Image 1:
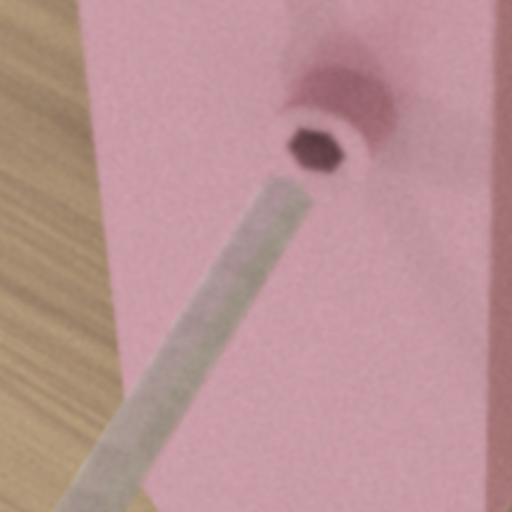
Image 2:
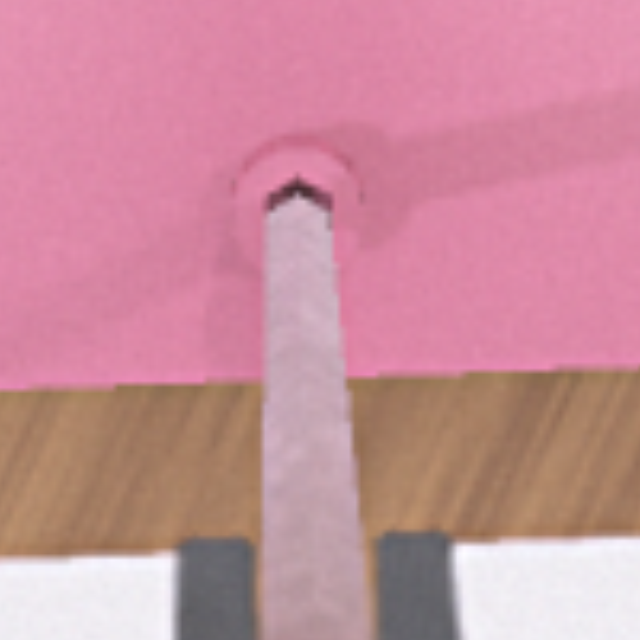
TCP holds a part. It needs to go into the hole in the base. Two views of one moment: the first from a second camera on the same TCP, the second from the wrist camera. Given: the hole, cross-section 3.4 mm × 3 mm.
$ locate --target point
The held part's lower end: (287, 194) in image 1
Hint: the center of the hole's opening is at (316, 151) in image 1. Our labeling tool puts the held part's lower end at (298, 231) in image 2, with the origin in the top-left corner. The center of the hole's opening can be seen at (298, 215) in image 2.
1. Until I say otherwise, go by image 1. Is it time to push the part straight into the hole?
Yes. It's lined up and straight, so push it straight in.
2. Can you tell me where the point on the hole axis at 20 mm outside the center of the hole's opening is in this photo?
(163, 397)
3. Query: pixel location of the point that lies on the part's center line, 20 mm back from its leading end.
(129, 447)
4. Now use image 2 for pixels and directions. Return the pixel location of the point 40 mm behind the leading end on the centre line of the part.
(310, 513)
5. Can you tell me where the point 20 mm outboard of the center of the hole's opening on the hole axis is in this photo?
(300, 322)
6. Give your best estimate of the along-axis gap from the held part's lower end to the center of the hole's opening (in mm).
4 mm
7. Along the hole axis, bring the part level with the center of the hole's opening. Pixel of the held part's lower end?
(298, 213)
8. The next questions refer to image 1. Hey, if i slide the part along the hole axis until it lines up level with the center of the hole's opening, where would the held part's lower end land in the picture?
(314, 150)
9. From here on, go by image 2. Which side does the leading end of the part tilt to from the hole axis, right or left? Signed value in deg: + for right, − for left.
0
